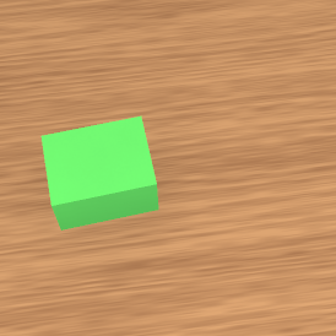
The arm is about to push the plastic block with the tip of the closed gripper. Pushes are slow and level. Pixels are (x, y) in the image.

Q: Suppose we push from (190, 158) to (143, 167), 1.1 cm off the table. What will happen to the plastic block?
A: It slides along with almost no turn.
